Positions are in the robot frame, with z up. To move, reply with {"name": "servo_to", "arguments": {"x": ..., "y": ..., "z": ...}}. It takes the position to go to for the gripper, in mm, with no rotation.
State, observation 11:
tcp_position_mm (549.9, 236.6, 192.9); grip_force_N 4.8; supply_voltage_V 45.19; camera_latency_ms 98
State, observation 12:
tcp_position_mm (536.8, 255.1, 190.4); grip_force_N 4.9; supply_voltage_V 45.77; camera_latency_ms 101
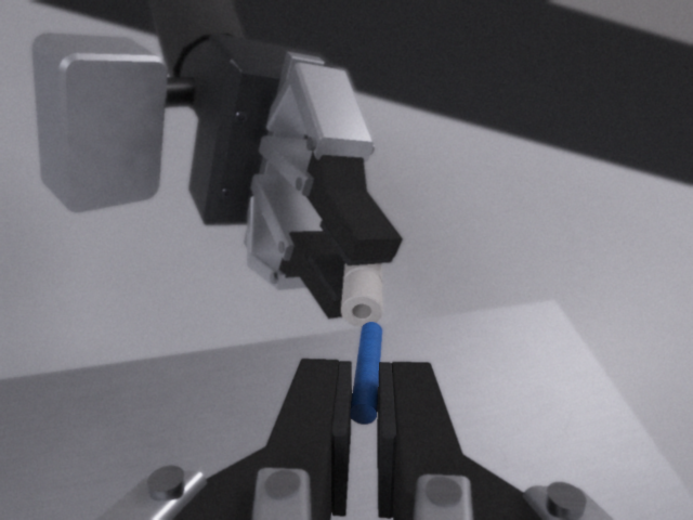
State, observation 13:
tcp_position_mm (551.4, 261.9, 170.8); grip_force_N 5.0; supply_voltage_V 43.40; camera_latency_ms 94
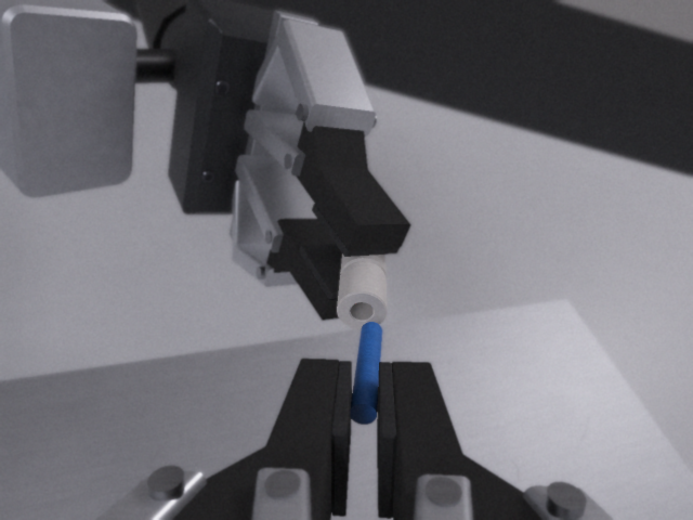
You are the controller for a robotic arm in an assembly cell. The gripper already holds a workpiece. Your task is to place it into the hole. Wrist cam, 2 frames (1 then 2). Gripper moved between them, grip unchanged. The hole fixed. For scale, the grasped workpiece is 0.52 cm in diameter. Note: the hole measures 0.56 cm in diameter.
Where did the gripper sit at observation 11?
(549.9, 236.6, 192.9)
